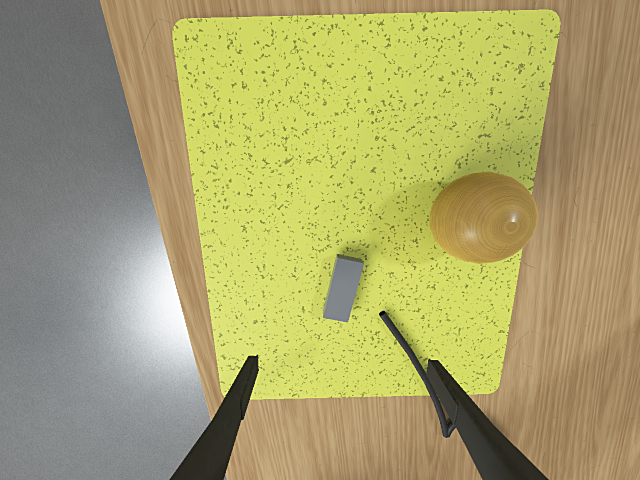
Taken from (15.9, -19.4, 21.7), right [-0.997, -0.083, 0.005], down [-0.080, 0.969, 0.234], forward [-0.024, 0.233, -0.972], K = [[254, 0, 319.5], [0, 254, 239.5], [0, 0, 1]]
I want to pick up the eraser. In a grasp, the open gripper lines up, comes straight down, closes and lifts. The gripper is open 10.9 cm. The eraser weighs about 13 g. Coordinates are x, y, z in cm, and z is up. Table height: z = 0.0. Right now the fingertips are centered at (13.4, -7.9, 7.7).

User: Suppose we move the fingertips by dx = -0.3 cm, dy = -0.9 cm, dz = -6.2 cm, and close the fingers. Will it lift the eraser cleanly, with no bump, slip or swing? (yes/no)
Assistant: no

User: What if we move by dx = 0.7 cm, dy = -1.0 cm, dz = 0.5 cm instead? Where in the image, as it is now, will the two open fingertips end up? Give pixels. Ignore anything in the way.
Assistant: (246, 354) and (422, 358)

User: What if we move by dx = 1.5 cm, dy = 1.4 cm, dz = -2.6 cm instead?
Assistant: (246, 352) and (390, 356)

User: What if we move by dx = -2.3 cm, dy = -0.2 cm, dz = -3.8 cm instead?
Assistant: (299, 328) and (436, 332)

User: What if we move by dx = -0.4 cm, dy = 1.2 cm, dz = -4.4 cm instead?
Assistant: (275, 337) and (407, 340)
